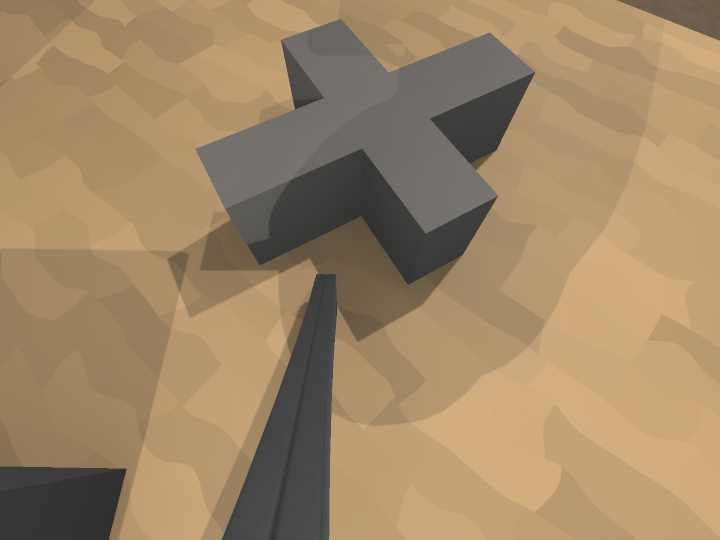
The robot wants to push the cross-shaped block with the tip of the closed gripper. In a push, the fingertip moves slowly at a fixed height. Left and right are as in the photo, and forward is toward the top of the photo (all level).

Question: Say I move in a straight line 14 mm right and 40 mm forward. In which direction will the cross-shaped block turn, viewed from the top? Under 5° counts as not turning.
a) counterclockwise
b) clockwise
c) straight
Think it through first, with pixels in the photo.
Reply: The push goes from (327, 291) to (369, 187).
In the photo, it goes mostly up.
The center of mass is at (373, 149). Projected to the push's height, it's at (372, 172).
The push's line passes through the center of mass.
Pushing up, through the center of mass, slides it with almost no turn.
Answer: c

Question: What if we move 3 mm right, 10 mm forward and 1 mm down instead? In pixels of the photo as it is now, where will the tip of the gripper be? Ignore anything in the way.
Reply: (338, 263)

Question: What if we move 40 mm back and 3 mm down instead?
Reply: (322, 430)

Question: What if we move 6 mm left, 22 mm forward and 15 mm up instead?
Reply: (306, 204)

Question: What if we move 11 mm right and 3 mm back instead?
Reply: (362, 301)
